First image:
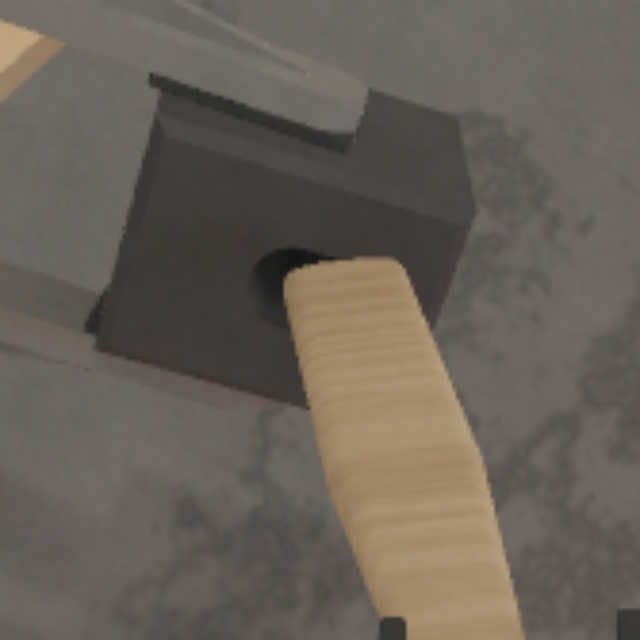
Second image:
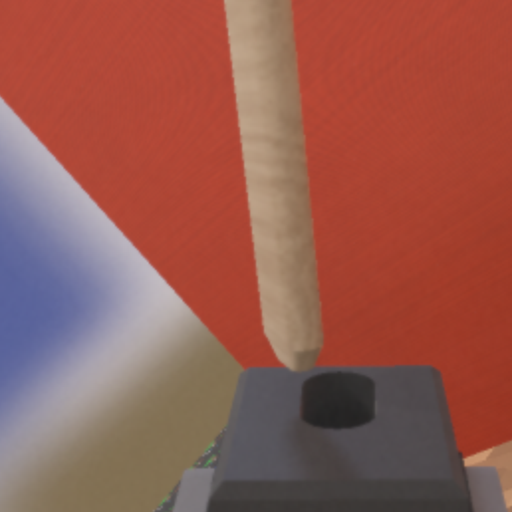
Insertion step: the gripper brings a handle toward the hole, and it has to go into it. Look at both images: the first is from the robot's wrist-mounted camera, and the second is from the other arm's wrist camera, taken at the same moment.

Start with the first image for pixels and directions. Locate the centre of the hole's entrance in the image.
(328, 300)

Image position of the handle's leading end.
(341, 273)

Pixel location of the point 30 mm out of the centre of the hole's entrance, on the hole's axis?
(329, 400)

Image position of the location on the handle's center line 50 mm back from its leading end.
(392, 434)

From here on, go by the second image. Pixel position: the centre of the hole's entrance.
(338, 398)

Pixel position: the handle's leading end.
(295, 362)

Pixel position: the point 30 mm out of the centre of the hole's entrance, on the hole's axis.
(335, 201)

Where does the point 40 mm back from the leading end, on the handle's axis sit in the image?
(265, 78)

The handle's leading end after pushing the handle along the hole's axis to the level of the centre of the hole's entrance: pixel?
(297, 399)

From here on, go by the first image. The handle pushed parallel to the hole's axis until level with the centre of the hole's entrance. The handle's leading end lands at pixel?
(341, 256)

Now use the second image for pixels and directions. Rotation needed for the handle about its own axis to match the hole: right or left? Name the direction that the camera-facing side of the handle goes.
Left

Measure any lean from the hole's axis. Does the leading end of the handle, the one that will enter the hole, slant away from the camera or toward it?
toward

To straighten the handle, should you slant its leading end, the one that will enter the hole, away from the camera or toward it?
away

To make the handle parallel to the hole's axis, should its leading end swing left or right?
Left

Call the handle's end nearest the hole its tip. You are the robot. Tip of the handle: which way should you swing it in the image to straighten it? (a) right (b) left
b
